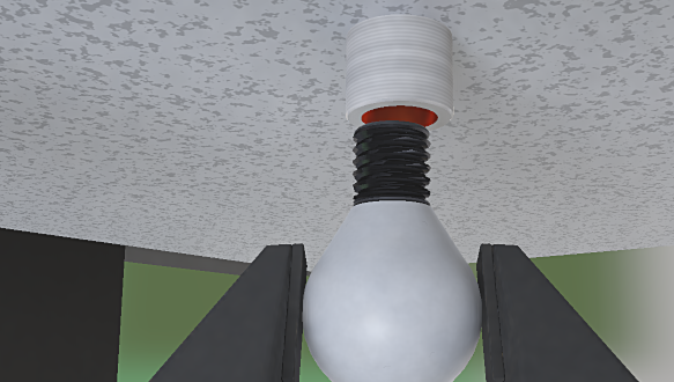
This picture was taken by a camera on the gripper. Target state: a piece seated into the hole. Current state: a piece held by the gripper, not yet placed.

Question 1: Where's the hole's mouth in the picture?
[399, 118]
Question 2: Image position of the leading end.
[391, 131]
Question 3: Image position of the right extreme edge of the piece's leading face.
[429, 131]
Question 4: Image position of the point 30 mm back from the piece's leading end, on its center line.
[392, 330]
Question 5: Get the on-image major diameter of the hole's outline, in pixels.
77 px
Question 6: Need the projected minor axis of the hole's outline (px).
25 px
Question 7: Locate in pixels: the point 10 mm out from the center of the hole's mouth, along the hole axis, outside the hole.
[399, 174]
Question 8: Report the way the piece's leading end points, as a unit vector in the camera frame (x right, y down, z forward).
[0.00, -0.99, 0.17]
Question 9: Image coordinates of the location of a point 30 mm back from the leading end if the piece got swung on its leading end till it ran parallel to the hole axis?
[392, 330]
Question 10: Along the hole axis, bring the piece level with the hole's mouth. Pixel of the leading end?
[391, 86]
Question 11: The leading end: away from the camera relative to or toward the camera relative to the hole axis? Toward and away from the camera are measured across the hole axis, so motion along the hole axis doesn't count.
Toward
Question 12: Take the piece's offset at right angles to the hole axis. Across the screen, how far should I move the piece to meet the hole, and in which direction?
1 mm to the right
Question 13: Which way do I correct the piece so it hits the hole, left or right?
right
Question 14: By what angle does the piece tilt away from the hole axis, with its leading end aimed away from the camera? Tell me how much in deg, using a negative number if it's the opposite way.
0
